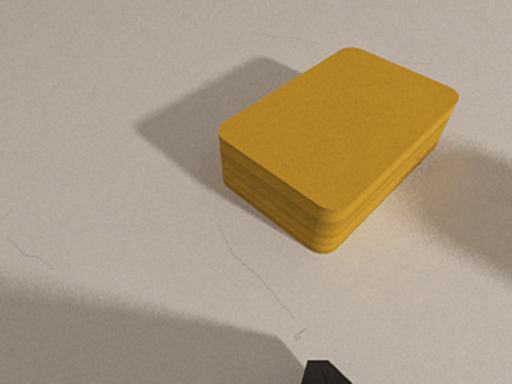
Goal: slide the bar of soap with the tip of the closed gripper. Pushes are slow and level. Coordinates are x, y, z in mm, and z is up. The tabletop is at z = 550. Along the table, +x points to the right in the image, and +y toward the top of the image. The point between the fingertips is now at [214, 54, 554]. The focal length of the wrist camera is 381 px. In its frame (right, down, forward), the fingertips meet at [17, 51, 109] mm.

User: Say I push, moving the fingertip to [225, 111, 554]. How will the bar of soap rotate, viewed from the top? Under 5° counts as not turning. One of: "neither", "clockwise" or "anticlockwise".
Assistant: neither
